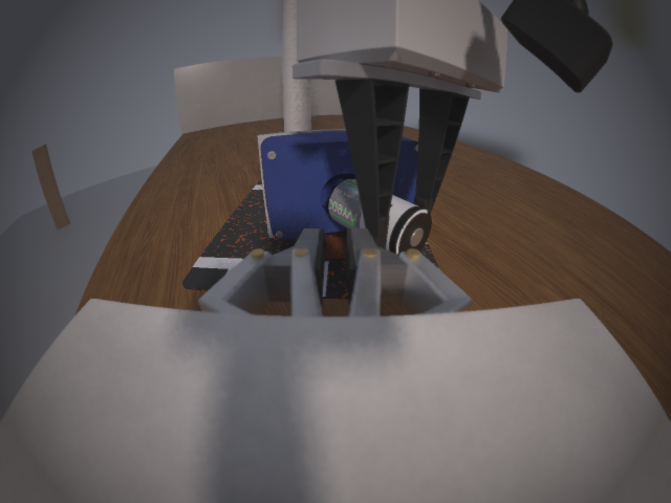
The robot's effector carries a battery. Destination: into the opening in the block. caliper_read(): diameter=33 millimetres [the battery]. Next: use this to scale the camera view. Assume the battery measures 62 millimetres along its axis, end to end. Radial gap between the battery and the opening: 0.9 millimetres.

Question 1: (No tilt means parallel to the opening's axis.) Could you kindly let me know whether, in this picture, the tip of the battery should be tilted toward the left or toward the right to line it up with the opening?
The tip should be tilted toward the right.

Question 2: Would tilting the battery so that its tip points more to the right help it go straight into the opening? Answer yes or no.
yes

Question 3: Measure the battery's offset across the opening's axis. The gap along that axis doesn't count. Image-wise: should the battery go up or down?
Up
